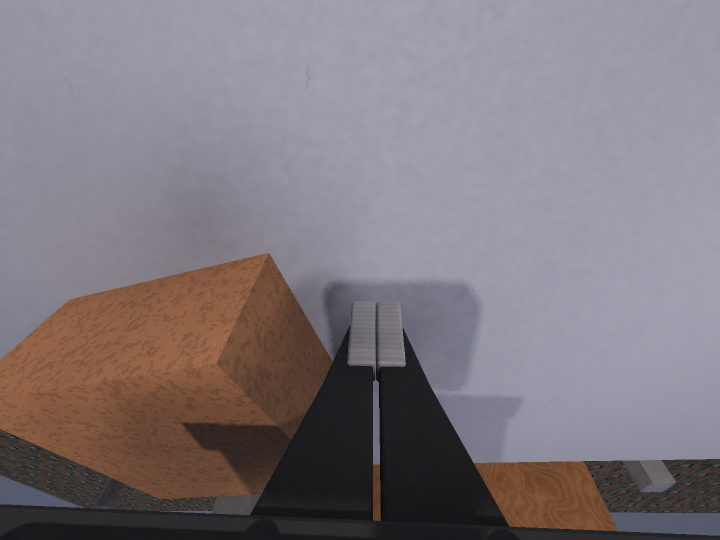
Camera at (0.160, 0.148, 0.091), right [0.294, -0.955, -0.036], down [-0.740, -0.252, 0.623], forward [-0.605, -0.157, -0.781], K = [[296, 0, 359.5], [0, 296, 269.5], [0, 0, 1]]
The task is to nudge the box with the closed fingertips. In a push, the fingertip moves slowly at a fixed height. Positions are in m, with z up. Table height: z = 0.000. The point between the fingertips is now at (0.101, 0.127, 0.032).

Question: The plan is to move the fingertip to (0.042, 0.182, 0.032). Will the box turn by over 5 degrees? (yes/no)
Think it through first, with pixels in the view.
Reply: The push goes from (375, 311) to (187, 379).
In the view, it goes mostly left.
The center of mass is at (206, 395). Projected to the push's height, it's at (198, 411).
The push's line passes above the center of mass.
Pushing left, above the center of mass, turns it counterclockwise.
Answer: yes

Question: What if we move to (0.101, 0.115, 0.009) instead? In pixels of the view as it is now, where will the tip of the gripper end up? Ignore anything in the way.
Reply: (407, 271)

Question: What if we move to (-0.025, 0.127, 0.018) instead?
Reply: (304, 436)

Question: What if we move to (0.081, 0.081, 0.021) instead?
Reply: (472, 351)
